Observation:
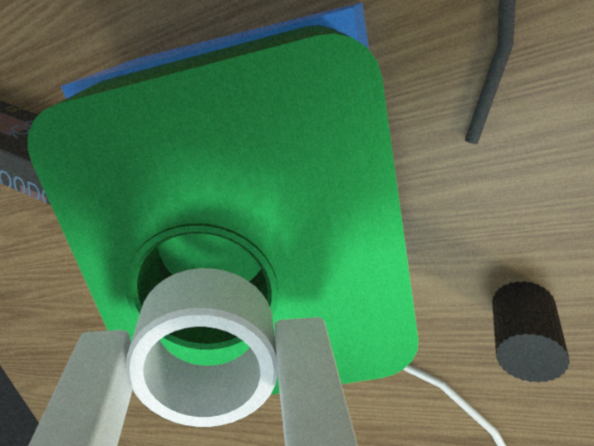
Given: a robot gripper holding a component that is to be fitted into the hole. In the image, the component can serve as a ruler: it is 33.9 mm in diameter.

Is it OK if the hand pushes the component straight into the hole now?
No. Swing the component's back end 3° left, pivoting on its leading end. Move the component 3 mm left and 4 mm to the near side. Then push it straight in.

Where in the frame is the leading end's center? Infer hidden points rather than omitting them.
(206, 325)

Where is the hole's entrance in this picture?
(201, 294)

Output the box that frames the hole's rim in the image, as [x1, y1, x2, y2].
[136, 236, 267, 346]

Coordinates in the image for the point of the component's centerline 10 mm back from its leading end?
(203, 352)

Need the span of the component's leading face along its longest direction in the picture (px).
133

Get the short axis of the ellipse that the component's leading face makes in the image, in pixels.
108

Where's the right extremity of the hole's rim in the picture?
(265, 306)

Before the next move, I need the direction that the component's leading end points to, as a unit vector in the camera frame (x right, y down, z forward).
[0.00, -0.39, 0.92]

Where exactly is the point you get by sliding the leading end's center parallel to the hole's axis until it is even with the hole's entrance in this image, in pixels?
(210, 307)

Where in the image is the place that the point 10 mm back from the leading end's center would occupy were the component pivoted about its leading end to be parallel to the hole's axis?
(201, 353)

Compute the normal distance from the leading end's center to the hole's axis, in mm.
5
